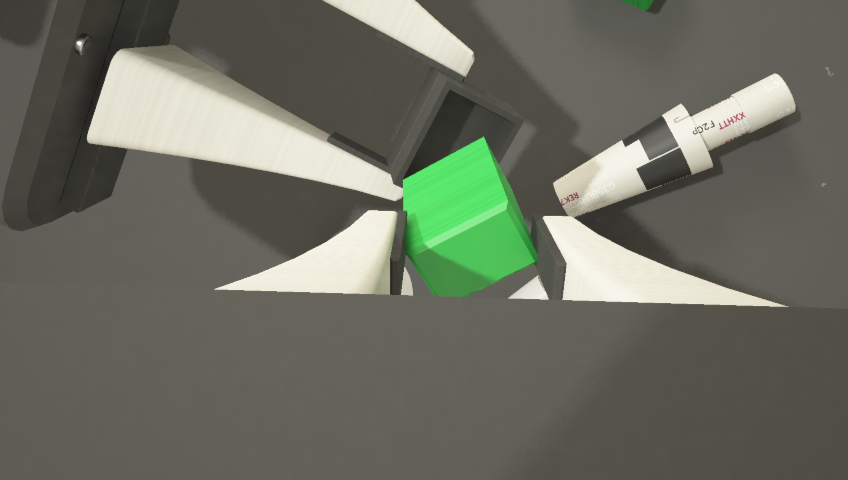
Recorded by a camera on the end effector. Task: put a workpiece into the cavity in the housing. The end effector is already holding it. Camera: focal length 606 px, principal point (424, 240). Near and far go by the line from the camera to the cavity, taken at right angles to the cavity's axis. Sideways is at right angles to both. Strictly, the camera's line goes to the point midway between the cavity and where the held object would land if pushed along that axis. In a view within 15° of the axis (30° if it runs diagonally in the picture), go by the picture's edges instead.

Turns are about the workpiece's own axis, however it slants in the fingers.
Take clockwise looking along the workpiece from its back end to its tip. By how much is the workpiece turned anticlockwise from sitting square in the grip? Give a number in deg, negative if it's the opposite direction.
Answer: +31
